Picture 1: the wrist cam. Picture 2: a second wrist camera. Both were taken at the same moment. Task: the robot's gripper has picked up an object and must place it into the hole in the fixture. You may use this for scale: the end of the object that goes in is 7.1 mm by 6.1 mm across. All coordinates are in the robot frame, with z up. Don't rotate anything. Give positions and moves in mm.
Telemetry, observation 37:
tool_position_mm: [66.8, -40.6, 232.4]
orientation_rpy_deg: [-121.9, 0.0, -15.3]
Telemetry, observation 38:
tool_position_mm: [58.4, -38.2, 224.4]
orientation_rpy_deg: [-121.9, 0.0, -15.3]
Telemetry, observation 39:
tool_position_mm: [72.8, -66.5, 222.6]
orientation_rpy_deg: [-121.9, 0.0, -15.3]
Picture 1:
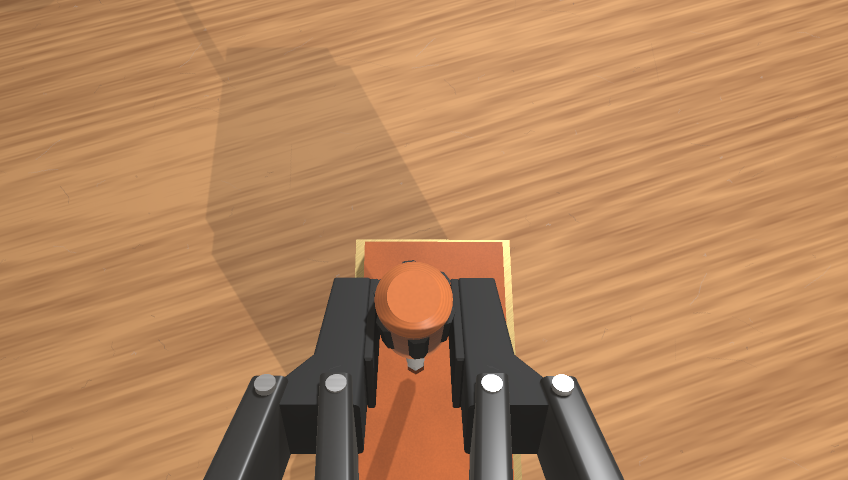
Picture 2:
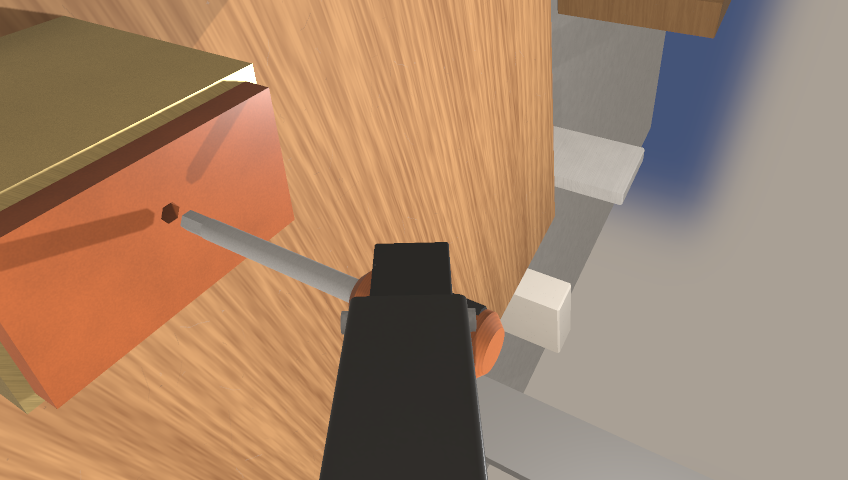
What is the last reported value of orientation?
[-121.9, 0.0, -15.3]
